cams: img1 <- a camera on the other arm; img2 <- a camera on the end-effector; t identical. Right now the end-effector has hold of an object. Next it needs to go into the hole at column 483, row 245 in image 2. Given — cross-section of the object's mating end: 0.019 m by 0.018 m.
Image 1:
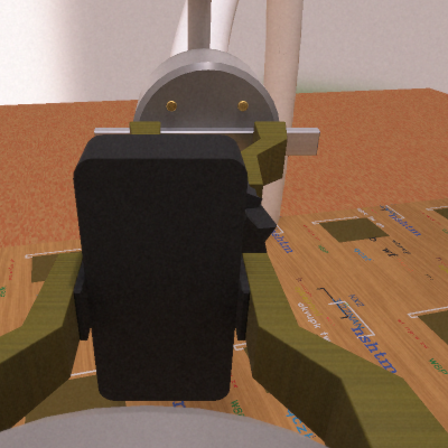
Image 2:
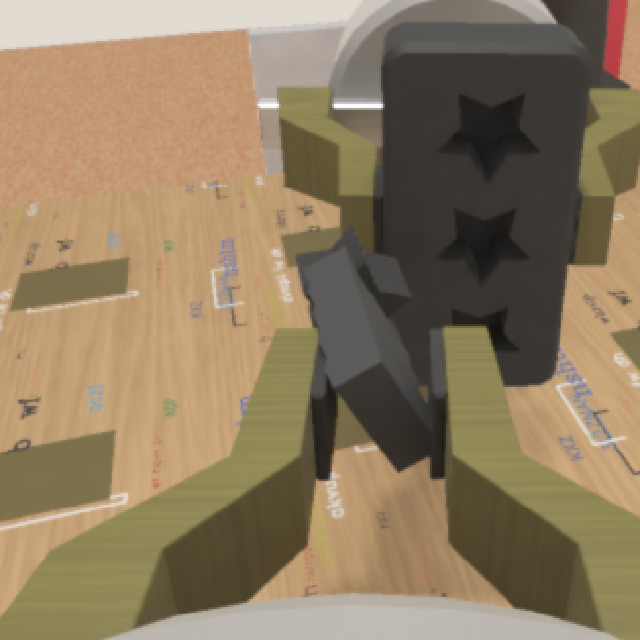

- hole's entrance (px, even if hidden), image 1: x=160, y=266
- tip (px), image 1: x=249, y=242
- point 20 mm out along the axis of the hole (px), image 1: x=162, y=228
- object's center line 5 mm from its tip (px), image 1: x=244, y=233
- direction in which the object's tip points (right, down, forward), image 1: [0.22, 0.48, -0.85]
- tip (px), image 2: x=343, y=269
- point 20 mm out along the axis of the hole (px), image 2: x=493, y=300
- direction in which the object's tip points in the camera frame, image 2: [-0.25, -0.46, 0.85]
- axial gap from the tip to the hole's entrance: 10.9 mm
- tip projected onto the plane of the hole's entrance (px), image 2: x=347, y=241
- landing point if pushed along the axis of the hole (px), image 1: x=255, y=263

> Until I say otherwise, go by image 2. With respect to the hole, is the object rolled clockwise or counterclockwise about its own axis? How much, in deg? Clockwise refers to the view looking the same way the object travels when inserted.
26 deg counterclockwise

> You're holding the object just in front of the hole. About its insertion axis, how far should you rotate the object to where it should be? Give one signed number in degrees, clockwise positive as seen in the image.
+26°

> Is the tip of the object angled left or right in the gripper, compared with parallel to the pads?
left

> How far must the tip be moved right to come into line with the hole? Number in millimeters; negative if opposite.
27.4

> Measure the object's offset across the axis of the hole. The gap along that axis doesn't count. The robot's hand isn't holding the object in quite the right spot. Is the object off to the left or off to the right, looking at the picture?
It's off to the left.

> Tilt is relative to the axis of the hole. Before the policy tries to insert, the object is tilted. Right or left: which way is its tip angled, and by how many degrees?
Left, 13 degrees

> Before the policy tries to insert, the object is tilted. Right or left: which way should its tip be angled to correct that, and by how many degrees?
Right, 13 degrees

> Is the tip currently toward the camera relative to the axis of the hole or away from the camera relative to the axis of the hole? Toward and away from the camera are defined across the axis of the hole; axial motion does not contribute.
toward

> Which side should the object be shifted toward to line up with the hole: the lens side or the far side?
the far side

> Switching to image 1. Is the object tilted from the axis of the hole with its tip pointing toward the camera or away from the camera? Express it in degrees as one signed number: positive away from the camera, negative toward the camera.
2
